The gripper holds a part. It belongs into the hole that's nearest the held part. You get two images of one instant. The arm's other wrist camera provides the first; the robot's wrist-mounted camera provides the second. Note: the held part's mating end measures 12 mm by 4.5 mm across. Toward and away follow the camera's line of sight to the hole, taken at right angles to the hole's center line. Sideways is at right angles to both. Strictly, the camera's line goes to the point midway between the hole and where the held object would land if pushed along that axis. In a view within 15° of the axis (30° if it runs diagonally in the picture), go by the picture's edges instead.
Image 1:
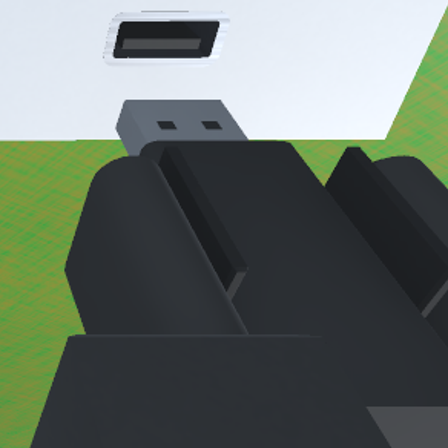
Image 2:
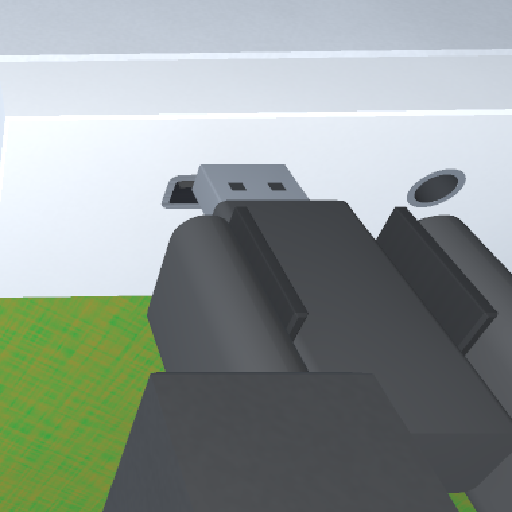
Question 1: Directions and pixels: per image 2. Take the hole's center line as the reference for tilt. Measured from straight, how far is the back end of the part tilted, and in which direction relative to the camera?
7°, toward the camera
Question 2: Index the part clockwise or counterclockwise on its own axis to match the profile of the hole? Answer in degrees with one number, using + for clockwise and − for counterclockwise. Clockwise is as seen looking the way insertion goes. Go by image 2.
0
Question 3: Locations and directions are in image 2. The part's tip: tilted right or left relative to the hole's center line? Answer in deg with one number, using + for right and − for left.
-4
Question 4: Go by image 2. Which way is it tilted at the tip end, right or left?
left
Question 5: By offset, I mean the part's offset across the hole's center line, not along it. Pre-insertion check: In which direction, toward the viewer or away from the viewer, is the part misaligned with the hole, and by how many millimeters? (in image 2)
Toward the viewer, 6.6 mm
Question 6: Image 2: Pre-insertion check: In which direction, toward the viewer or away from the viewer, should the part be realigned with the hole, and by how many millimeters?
Away from the viewer, 6.6 mm
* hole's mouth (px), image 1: (165, 39)
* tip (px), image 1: (166, 113)
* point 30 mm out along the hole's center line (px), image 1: (281, 160)
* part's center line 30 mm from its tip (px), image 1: (271, 289)
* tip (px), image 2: (237, 176)
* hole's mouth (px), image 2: (211, 191)
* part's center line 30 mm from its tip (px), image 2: (329, 330)
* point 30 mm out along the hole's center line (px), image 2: (278, 352)
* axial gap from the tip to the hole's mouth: 5.2 mm
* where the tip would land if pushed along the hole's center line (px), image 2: (226, 153)
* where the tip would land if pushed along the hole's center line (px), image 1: (152, 95)
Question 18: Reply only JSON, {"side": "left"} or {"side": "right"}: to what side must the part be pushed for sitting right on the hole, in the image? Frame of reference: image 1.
{"side": "right"}
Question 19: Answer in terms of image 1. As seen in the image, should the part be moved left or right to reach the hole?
Right
